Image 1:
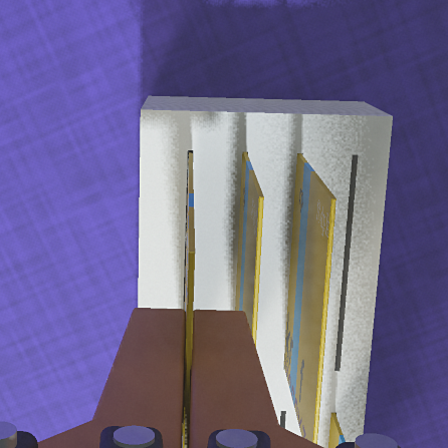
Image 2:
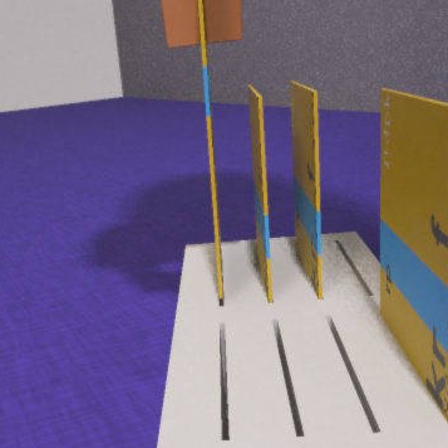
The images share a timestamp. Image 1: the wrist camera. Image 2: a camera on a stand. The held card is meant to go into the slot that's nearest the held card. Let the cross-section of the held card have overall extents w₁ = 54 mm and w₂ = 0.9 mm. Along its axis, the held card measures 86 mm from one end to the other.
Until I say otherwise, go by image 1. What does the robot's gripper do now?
It's lined up and straight, so slide it straight in.

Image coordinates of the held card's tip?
[187, 264]

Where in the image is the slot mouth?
[187, 262]

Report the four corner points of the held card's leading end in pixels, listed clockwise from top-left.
[188, 158], [192, 158], [186, 363], [182, 363]

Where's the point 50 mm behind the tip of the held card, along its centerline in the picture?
[187, 340]

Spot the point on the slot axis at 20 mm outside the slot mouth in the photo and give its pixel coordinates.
[186, 286]

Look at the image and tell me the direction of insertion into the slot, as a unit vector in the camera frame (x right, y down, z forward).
[0.02, -0.28, 0.96]

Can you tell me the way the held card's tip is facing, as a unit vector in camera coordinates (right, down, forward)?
[0.01, -0.29, 0.96]

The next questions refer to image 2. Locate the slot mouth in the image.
[220, 274]

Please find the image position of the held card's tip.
[220, 267]

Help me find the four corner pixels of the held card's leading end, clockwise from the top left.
[218, 244], [221, 243], [222, 296], [219, 297]

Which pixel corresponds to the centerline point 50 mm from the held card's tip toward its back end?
[208, 92]

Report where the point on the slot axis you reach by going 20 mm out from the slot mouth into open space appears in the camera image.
[215, 208]

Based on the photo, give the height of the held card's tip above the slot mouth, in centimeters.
0.22 cm

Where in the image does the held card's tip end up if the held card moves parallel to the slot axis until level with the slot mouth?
[220, 274]

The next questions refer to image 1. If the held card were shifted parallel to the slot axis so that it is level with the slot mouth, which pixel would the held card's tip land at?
[187, 262]
